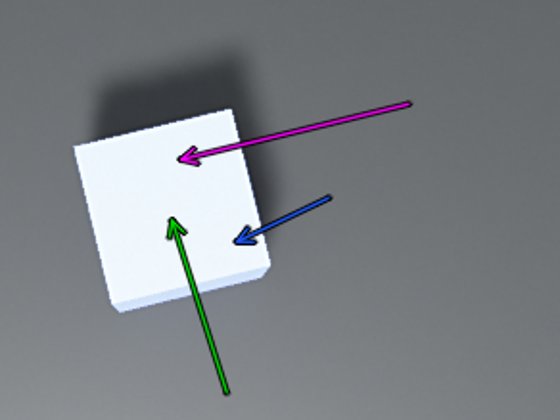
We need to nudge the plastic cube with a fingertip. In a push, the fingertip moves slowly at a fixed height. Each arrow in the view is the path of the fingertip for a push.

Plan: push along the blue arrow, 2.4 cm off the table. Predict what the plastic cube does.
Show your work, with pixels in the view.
The push goes from (329, 197) to (237, 241).
In the view, it goes mostly left.
The center of mass is at (172, 215).
The push's line passes below the center of mass.
Pushing left, below the center of mass, turns it clockwise.
Answer: It slides, and turns clockwise by about 25° (seen from above).
